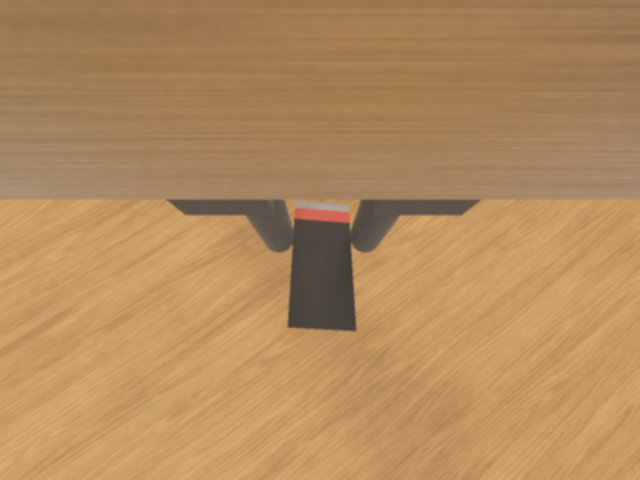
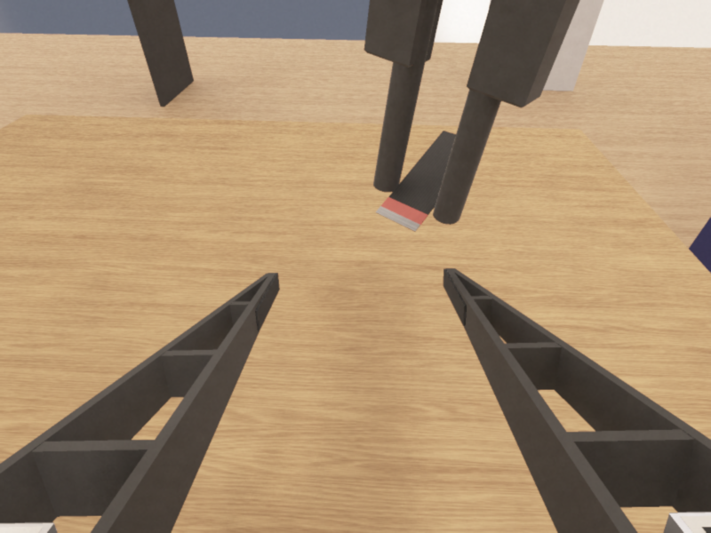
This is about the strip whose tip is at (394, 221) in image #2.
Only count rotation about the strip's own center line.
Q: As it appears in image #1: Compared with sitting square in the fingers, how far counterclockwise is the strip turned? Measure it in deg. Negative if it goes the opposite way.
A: -7
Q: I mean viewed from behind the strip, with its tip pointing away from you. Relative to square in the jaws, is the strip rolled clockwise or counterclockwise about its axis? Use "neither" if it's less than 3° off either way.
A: clockwise
